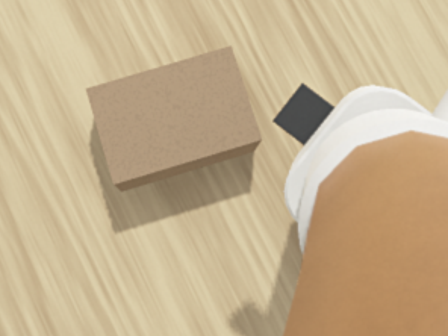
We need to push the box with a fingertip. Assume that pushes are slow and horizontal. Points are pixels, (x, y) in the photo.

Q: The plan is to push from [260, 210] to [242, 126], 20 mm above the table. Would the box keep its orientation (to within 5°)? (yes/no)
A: no
